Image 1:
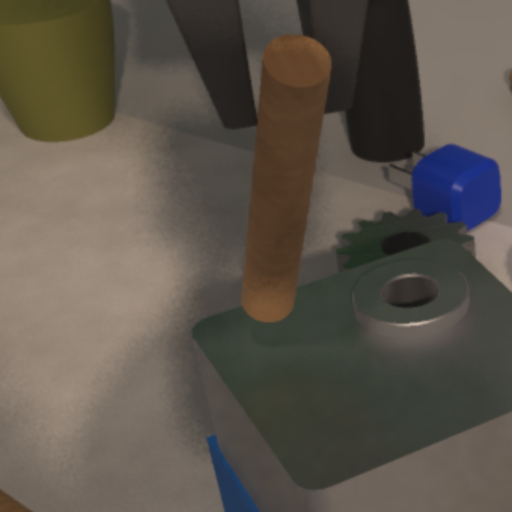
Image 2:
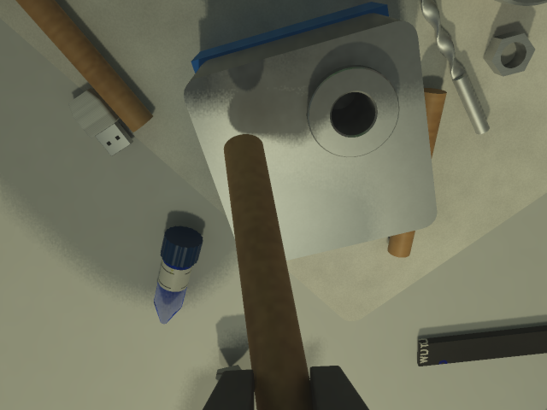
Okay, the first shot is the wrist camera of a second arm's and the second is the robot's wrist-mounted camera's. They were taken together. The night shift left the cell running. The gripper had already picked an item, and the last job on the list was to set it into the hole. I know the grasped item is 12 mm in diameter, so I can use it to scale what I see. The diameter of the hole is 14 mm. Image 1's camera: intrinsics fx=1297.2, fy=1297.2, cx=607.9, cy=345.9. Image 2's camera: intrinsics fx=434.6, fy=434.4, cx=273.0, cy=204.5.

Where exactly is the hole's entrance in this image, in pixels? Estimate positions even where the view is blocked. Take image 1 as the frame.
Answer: x=410, y=290

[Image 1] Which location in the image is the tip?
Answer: x=267, y=299

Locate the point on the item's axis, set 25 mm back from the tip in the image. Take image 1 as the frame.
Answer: x=274, y=243

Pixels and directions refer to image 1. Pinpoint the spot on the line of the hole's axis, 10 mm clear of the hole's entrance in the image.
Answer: x=406, y=256

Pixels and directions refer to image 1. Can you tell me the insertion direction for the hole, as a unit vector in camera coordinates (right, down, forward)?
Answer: [0.00, 0.80, 0.60]

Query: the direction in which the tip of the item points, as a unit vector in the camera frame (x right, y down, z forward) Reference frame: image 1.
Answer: [-0.28, 0.47, 0.84]

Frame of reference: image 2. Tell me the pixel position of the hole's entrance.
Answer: x=353, y=114

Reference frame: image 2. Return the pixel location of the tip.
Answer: x=243, y=148

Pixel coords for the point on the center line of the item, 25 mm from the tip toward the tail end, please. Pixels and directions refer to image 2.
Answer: x=254, y=216

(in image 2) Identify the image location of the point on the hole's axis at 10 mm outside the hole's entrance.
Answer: x=359, y=123

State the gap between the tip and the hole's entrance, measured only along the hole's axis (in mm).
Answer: 10 mm

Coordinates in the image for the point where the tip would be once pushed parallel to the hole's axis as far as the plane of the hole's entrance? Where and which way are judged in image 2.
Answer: x=244, y=137

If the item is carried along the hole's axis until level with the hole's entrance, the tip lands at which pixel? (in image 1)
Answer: x=274, y=333

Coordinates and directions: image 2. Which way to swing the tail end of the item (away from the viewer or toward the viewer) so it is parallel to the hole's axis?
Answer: Toward

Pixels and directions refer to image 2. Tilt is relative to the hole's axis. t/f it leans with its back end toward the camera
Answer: false

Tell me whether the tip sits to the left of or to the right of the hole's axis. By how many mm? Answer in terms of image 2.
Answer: Left, 35 mm

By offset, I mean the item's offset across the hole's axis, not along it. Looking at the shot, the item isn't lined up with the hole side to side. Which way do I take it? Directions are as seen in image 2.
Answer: Right

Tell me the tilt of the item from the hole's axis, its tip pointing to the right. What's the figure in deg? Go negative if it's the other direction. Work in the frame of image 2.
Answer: -1

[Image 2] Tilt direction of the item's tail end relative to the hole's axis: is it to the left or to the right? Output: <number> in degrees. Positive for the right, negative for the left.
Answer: 1

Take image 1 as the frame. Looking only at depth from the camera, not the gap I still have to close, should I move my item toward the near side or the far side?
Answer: Toward the far side.

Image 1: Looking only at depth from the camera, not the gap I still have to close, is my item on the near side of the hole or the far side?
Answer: It's on the near side.

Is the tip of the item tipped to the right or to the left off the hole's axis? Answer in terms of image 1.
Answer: Left

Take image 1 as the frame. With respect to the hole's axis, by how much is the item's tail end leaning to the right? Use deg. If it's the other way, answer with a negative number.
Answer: 10
